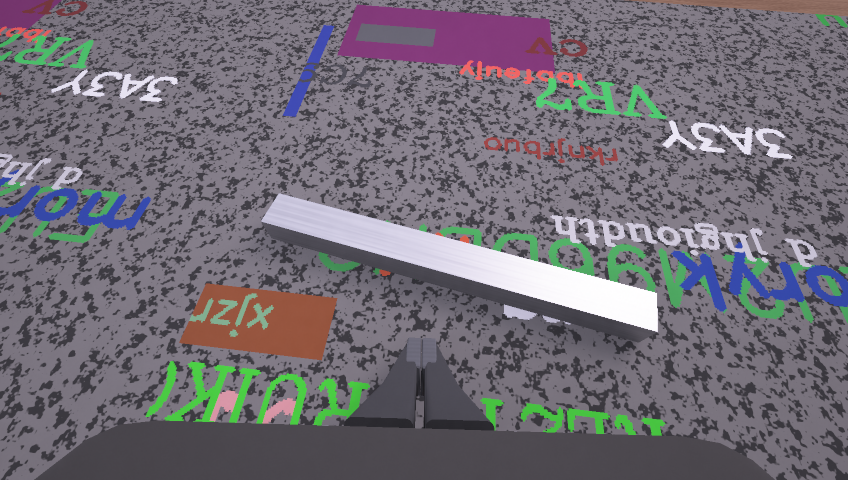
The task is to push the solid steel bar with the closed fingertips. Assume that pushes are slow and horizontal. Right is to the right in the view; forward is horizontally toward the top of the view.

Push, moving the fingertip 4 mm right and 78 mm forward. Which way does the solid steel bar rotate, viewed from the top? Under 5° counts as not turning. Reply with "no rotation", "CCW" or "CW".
CW
